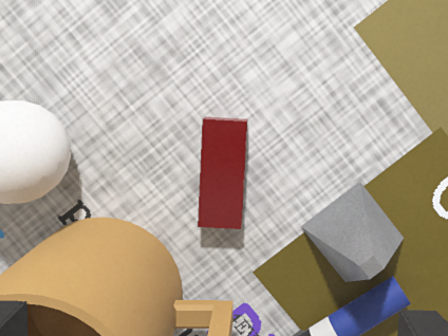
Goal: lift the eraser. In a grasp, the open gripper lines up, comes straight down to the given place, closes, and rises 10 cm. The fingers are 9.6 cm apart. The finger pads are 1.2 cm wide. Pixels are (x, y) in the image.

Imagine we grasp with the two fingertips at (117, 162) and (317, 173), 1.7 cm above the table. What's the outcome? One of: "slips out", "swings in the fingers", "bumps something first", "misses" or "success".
misses
